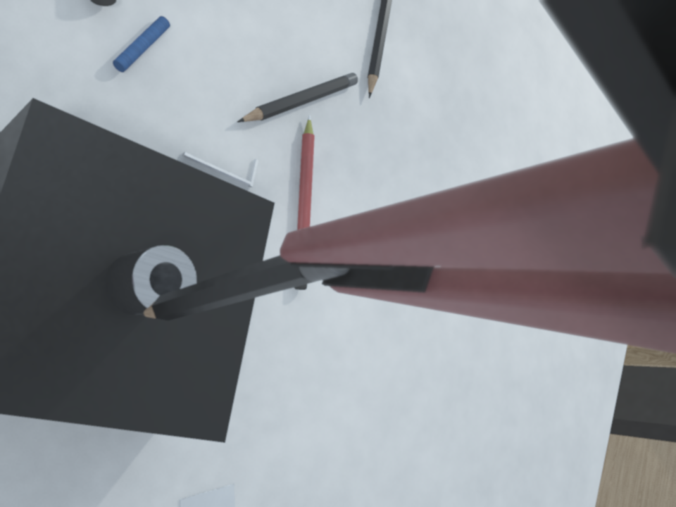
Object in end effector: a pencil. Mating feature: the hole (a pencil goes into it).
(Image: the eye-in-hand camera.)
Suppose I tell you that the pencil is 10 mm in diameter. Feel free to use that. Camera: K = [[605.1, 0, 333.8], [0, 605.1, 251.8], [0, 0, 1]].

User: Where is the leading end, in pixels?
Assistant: (142, 314)
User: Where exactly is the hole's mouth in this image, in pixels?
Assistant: (166, 279)
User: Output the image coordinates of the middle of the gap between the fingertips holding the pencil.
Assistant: (312, 263)
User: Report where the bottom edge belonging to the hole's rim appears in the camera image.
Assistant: (167, 296)
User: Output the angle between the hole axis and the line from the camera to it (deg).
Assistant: 25
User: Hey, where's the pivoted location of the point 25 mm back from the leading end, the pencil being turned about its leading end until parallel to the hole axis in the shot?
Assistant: (170, 313)
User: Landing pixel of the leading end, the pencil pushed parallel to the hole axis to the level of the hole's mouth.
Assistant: (140, 314)
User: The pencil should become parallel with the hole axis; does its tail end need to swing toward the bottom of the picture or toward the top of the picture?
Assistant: Down
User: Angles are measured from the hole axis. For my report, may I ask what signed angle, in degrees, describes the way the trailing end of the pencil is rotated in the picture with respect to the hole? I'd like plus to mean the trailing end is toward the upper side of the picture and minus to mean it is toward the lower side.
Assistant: +6°
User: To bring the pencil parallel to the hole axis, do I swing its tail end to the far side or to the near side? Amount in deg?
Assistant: 1 degree to the near side
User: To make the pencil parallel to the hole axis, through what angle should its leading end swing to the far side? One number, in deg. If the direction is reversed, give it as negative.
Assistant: 1
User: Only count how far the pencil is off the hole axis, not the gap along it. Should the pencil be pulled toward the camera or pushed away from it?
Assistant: pushed
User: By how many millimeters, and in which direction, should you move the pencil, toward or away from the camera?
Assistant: 12.4 mm away from the camera
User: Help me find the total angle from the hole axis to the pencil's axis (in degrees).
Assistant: 6
